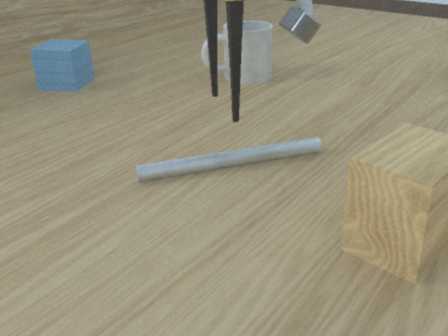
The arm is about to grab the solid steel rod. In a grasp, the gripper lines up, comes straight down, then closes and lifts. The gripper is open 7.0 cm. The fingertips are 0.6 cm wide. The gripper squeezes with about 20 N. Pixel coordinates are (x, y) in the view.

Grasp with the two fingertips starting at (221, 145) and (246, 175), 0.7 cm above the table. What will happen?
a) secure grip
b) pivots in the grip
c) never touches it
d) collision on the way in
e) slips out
a
